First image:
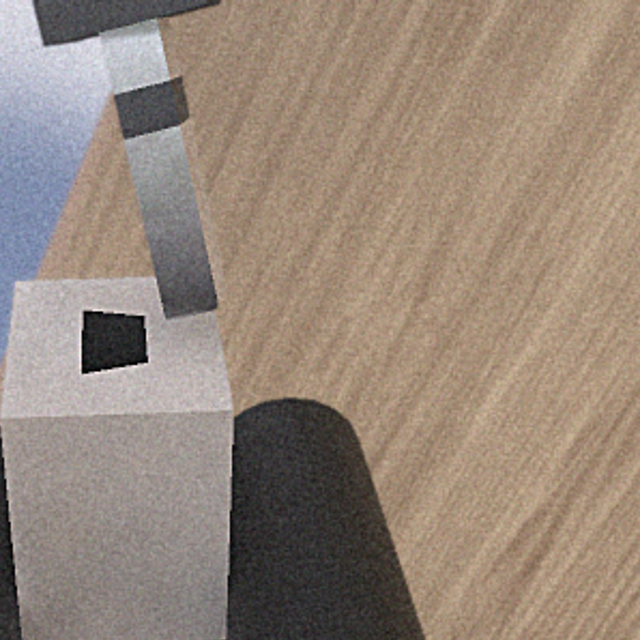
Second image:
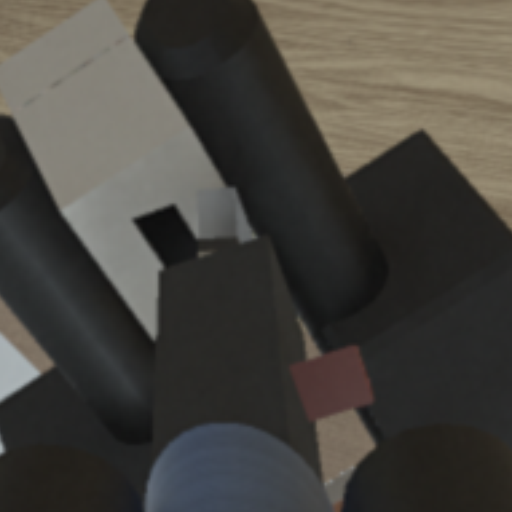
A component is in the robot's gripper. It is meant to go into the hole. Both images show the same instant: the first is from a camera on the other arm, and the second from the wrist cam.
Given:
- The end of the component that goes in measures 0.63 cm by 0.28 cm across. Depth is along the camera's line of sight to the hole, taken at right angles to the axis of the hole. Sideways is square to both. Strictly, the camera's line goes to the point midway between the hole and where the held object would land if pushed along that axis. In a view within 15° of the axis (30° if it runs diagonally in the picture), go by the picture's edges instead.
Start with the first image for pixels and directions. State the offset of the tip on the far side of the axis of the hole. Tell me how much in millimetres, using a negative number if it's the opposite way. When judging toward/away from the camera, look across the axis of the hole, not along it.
0.3
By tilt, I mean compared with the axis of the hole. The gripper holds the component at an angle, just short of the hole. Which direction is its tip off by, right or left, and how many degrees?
Right, 12 degrees
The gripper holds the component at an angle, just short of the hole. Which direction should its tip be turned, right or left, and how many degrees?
Left, 12 degrees
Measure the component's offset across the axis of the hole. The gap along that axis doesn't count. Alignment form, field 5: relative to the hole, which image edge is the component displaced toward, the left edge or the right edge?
Right edge
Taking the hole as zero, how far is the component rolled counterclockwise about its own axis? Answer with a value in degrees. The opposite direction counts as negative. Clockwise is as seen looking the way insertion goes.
-9
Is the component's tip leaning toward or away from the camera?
It's leaning toward the camera.
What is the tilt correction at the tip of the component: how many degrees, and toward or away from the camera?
16° away from the camera
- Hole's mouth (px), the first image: (114, 339)
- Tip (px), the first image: (198, 304)
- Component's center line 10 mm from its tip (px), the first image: (156, 115)
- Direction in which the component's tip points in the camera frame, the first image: [0.24, 0.91, 0.33]
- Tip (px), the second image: (227, 219)
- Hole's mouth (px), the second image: (171, 239)
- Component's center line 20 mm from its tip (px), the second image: (234, 339)
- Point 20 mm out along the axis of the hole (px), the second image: (257, 387)
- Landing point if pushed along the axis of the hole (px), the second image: (219, 206)
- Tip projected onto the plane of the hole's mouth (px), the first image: (198, 336)
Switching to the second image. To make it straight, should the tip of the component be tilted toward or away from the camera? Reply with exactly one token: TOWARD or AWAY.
TOWARD
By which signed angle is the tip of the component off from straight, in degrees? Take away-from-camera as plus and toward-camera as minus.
+16°
